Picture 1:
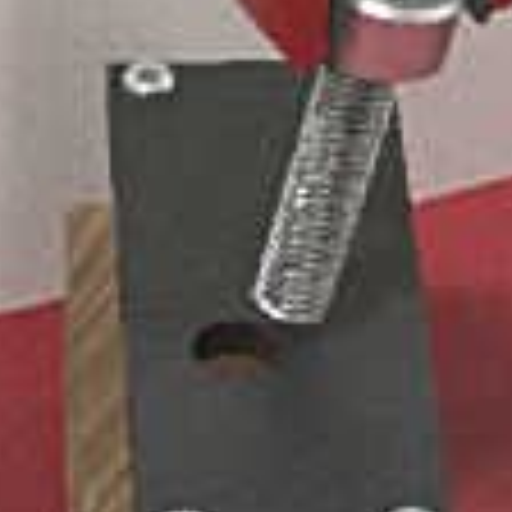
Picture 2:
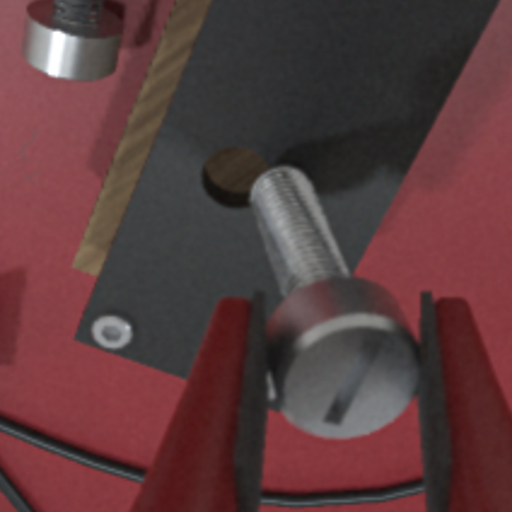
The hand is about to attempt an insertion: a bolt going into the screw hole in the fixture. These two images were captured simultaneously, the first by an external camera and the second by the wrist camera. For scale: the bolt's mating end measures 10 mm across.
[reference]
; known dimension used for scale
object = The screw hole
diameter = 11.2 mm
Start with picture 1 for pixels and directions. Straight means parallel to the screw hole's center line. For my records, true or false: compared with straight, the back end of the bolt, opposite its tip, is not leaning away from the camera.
False
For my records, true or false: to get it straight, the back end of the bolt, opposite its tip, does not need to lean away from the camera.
True
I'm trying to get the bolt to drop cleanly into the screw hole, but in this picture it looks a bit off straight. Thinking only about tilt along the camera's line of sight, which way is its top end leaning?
Away from the camera
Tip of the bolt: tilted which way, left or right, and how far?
11° to the left
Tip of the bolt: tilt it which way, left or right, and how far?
11° to the right
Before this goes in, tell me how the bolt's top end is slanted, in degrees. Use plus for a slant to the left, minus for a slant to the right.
-11°
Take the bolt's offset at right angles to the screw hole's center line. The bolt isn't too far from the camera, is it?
Yes, it is.
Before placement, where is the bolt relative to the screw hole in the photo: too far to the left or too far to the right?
It's too far to the right.
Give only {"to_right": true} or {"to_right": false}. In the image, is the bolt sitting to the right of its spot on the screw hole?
{"to_right": true}
